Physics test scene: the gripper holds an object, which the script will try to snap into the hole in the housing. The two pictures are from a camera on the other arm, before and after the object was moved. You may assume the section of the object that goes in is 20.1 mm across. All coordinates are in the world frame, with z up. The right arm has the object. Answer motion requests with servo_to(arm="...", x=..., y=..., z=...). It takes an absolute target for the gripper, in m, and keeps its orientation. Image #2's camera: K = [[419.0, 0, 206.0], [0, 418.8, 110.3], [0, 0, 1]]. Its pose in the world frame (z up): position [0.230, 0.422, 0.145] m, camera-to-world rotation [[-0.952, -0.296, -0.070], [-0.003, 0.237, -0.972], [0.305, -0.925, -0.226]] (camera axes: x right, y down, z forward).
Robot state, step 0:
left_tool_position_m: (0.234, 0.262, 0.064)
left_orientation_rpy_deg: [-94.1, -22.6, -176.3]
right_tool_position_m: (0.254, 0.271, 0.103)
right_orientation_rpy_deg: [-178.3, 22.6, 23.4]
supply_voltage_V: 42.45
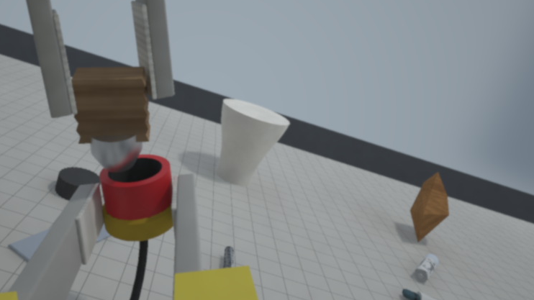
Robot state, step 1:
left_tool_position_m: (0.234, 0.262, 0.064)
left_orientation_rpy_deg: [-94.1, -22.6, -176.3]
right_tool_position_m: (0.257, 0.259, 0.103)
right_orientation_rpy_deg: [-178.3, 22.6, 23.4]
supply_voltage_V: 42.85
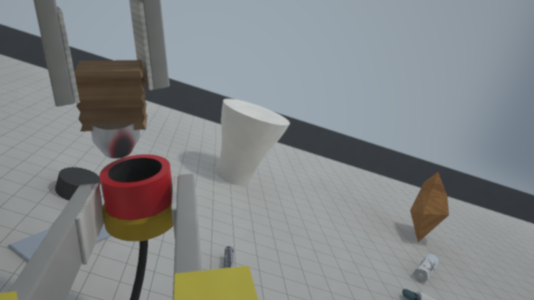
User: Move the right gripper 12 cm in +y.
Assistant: servo_to(arm="right", x=0.257, y=0.379, z=0.103)

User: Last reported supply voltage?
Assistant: 42.85 V
